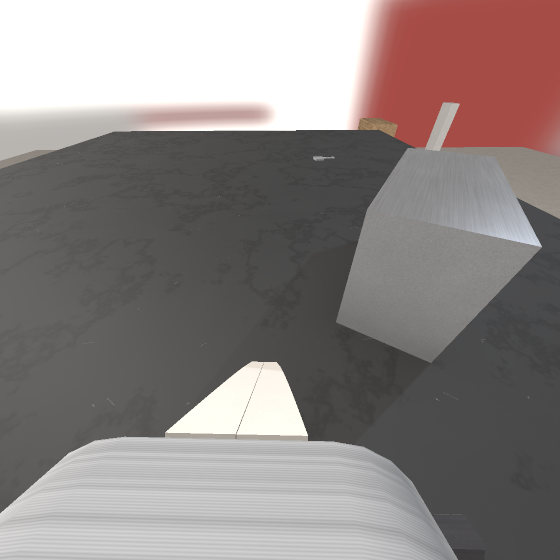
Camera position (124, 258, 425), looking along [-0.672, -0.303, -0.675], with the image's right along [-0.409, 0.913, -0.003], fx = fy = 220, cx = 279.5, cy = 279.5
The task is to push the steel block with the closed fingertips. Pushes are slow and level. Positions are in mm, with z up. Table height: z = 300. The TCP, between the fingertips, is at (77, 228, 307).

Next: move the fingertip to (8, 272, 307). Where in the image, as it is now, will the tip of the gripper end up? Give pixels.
(366, 307)

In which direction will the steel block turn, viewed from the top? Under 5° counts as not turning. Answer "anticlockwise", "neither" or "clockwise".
neither
